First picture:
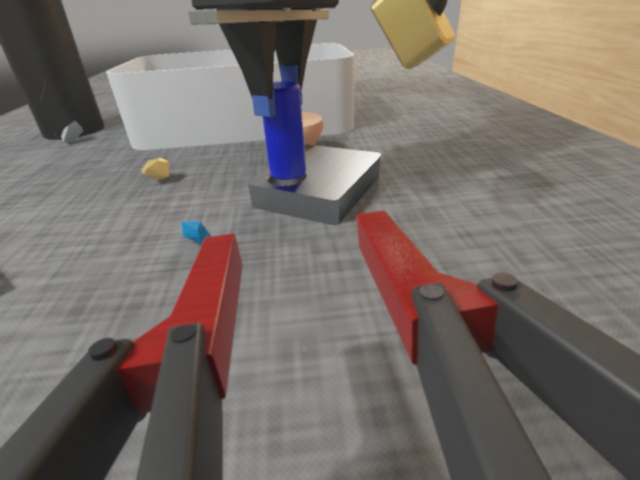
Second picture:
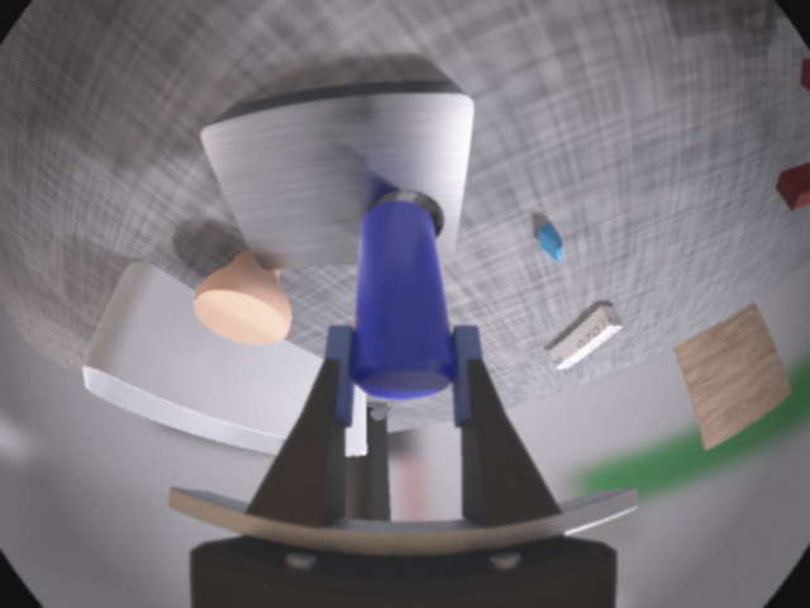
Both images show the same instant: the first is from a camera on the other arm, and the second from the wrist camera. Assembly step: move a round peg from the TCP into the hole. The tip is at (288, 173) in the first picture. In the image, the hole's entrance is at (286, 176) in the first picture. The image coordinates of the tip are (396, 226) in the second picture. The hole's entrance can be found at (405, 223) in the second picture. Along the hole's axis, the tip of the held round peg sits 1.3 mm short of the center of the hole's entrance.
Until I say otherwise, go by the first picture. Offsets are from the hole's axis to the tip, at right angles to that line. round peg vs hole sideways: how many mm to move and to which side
1.6 mm, left
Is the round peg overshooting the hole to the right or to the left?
right
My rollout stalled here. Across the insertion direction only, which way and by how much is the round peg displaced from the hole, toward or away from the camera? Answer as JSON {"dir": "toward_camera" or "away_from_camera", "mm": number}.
{"dir": "away_from_camera", "mm": 2.7}
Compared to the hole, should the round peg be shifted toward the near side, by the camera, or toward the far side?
Toward the near side, 2.7 mm.
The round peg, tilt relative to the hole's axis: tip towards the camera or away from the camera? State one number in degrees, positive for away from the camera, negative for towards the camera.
0
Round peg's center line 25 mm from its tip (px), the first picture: (284, 140)
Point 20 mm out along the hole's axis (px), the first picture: (283, 150)
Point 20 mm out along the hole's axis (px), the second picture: (408, 261)
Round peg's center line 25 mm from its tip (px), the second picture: (399, 277)
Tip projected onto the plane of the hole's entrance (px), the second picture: (396, 224)
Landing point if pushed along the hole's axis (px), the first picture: (288, 175)
